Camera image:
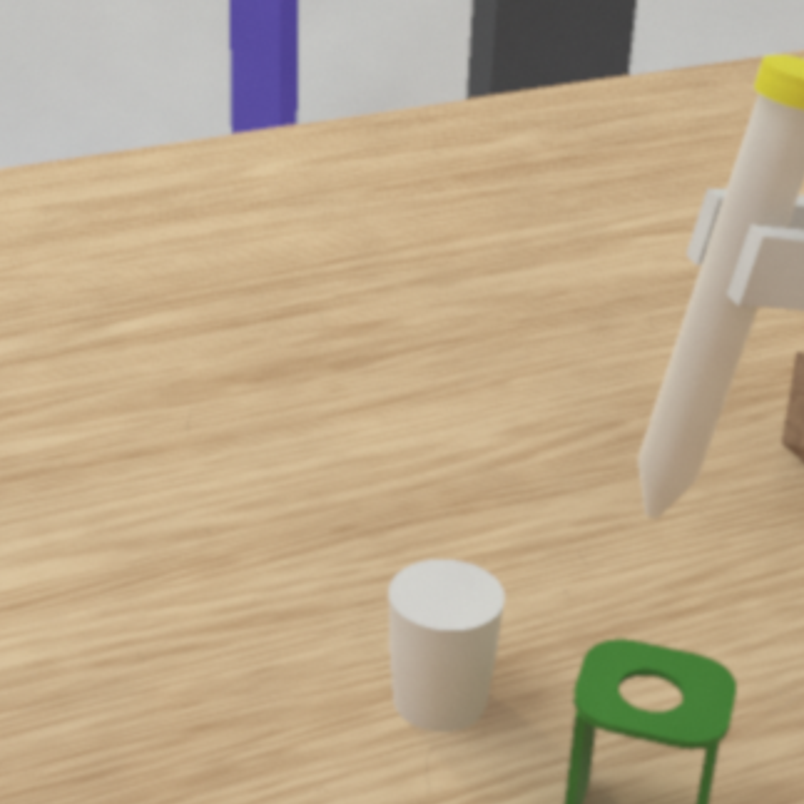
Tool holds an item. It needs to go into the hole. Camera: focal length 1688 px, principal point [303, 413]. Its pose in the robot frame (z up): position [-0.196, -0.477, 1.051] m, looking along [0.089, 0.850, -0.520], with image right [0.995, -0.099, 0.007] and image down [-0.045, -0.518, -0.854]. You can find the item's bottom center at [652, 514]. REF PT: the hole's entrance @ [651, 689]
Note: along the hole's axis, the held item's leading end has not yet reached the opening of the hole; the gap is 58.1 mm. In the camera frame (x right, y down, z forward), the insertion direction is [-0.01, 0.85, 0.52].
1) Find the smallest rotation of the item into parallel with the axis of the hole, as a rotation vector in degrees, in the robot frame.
[2, -11, 0]
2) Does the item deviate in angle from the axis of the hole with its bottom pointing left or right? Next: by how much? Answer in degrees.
9° left
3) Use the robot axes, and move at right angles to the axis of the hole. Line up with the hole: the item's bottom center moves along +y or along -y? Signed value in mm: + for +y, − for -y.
1.7
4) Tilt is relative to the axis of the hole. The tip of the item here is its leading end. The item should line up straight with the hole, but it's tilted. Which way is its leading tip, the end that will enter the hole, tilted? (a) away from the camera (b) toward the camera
b
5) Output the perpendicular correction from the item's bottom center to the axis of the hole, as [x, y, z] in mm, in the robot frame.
[7.0, 1.7, 0.0]
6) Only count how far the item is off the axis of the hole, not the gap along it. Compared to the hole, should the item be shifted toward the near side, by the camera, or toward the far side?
Toward the far side, 4.0 mm.
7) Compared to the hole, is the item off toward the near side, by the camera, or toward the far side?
Toward the near side, 4.0 mm.
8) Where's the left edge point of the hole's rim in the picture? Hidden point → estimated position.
[619, 683]
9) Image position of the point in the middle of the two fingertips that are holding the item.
[723, 245]
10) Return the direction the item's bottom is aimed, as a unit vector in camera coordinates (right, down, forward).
[-0.19, 0.86, 0.47]
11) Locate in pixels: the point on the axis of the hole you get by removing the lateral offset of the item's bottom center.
[678, 509]
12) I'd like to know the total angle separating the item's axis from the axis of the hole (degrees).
11
